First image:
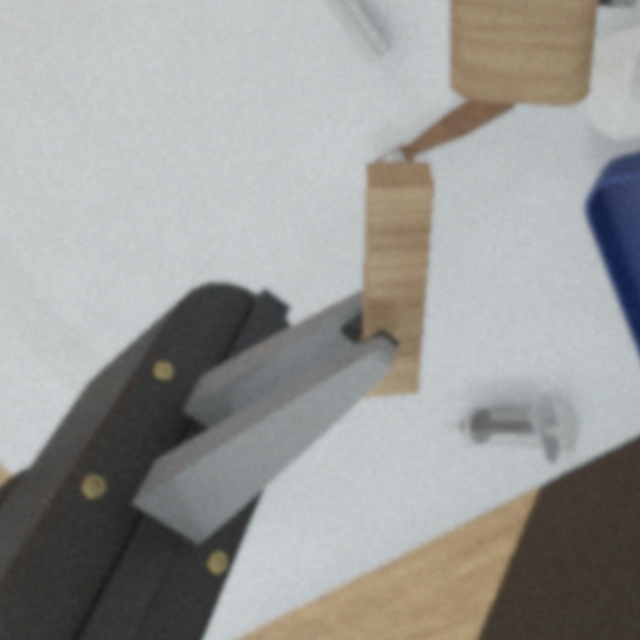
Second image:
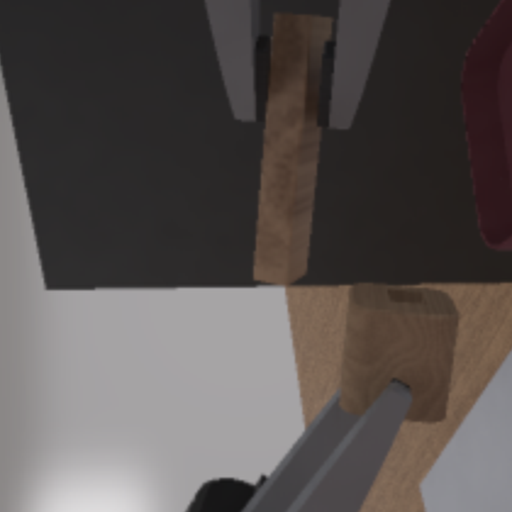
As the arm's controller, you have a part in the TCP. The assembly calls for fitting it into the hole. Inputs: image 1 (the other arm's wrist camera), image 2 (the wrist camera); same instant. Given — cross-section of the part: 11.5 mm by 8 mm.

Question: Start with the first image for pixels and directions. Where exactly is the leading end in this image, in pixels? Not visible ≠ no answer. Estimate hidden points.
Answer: [399, 174]
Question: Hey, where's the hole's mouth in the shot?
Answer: [531, 73]
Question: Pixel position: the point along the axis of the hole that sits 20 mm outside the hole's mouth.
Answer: [526, 160]
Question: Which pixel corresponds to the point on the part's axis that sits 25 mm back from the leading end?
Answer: [394, 281]
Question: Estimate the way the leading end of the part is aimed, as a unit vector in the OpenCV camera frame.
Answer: [0.09, -0.81, -0.57]
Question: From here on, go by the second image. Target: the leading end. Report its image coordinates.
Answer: [280, 276]
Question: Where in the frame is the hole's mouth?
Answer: [406, 296]
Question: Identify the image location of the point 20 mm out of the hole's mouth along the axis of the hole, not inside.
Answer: [416, 213]
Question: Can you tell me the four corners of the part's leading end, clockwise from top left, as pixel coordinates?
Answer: [252, 279], [274, 266], [307, 273], [286, 286]
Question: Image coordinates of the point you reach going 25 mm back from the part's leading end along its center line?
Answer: [290, 160]
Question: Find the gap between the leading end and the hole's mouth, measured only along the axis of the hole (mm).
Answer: 7.0
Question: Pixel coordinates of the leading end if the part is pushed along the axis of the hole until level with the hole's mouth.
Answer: [277, 307]
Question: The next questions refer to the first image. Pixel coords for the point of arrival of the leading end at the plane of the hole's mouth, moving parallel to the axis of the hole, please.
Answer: [398, 139]
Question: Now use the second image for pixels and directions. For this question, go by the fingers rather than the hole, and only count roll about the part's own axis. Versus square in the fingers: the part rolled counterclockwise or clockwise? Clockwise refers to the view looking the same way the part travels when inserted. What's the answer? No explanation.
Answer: clockwise
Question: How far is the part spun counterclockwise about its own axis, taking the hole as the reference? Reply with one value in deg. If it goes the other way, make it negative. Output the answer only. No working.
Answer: -18.2
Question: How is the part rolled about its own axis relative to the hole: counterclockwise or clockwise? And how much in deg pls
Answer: 18.2 degrees clockwise
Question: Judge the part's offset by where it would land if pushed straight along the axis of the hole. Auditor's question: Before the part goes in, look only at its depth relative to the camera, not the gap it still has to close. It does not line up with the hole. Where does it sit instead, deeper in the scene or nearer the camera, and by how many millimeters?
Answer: Nearer the camera, 21.0 mm
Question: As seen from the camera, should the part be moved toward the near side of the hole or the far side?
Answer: far
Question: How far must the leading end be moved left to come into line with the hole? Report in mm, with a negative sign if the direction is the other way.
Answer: -28.9
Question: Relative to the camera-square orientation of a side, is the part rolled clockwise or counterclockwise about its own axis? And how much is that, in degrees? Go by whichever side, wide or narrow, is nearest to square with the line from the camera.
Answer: 21.9 degrees clockwise
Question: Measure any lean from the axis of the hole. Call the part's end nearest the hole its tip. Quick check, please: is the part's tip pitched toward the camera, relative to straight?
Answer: No
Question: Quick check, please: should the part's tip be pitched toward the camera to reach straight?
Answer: Yes
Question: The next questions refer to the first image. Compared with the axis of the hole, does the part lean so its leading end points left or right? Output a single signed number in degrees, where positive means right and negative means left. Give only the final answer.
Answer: 4.4
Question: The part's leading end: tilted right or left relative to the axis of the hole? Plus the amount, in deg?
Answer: 4.4 degrees right
